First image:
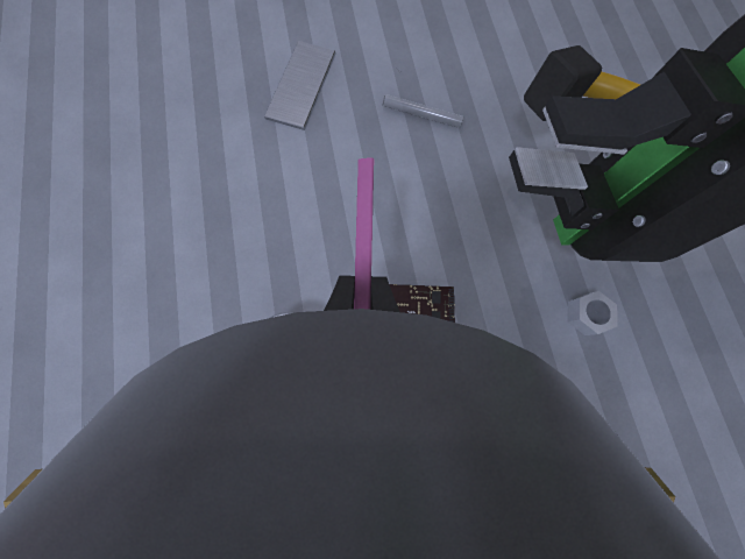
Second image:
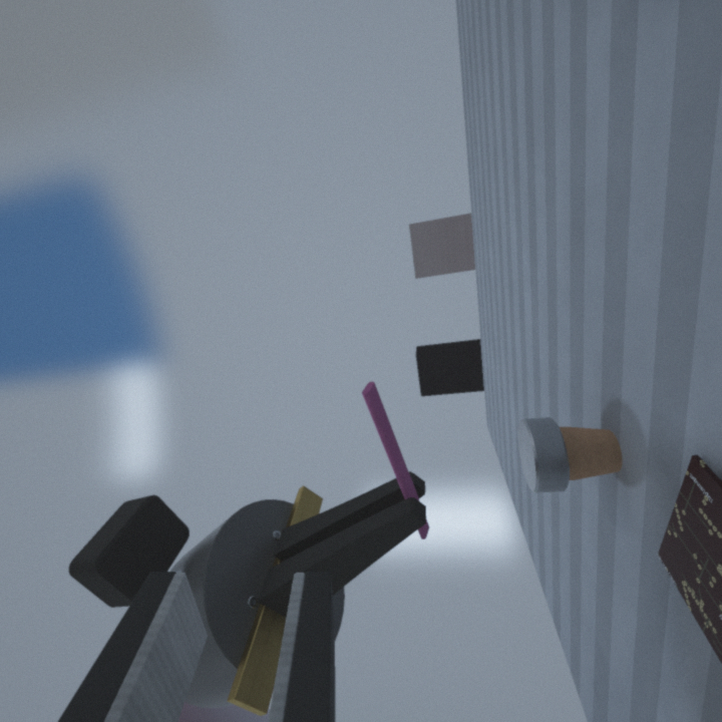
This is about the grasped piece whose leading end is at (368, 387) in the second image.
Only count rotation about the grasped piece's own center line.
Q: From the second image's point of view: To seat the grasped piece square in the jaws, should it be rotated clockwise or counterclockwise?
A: Counterclockwise
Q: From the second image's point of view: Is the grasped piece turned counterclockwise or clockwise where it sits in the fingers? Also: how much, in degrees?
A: Clockwise, 18 degrees
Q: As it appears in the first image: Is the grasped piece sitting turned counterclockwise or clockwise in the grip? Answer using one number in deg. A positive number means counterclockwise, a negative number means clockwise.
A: +18
